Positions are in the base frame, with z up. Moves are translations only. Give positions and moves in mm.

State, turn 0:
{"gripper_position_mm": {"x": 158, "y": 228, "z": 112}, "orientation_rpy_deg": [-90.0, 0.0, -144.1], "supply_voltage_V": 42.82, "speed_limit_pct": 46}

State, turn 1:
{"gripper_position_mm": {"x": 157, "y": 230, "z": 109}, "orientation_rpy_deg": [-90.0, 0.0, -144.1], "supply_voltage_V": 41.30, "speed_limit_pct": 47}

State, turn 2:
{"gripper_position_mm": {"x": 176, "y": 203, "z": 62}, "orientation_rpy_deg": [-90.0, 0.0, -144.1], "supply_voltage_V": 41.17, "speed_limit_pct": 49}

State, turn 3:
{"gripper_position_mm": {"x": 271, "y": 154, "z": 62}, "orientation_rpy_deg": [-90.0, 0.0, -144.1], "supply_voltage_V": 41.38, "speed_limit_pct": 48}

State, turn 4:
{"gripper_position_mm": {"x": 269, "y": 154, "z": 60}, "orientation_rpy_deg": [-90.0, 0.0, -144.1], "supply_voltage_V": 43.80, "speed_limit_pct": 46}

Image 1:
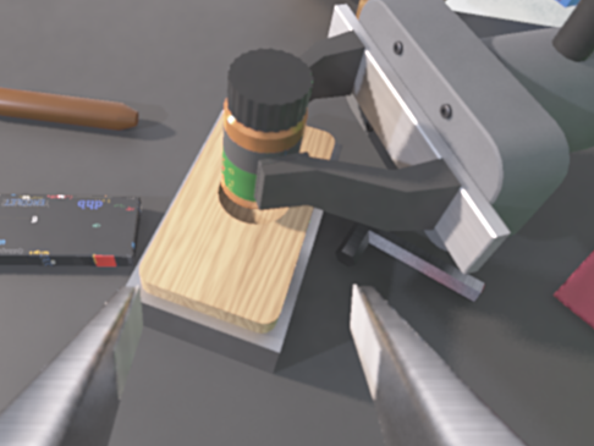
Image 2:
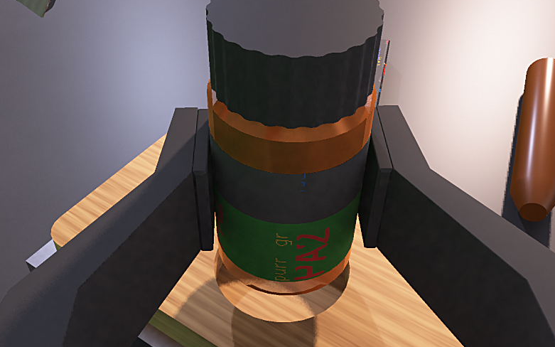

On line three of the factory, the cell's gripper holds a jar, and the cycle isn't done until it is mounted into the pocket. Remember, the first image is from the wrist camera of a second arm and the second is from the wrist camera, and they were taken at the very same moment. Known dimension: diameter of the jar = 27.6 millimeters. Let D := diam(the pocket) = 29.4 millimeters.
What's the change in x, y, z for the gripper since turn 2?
{"x": 93, "y": -49, "z": -2}
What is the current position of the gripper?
{"x": 269, "y": 154, "z": 60}
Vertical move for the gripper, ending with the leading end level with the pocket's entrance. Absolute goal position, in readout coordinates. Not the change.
{"x": 269, "y": 154, "z": 54}
